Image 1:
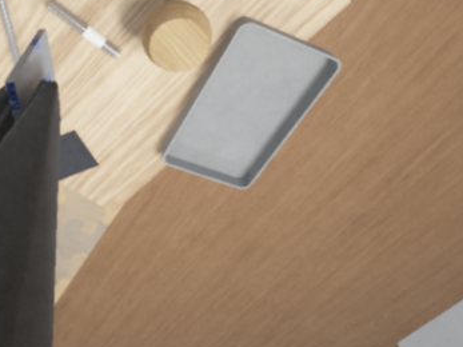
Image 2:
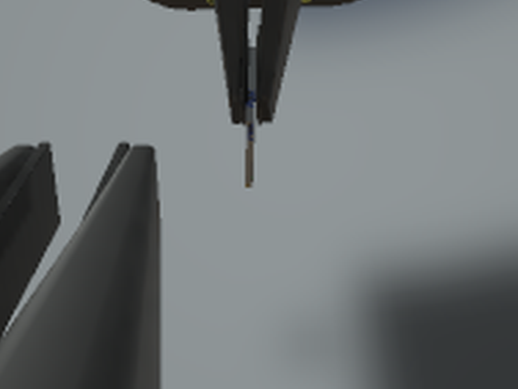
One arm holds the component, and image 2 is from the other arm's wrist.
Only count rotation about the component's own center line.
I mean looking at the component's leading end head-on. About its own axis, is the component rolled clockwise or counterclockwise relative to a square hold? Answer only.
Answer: clockwise
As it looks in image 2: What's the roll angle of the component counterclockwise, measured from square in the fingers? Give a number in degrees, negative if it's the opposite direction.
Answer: -5
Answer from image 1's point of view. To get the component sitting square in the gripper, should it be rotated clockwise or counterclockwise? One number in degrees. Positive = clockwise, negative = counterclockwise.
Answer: 5
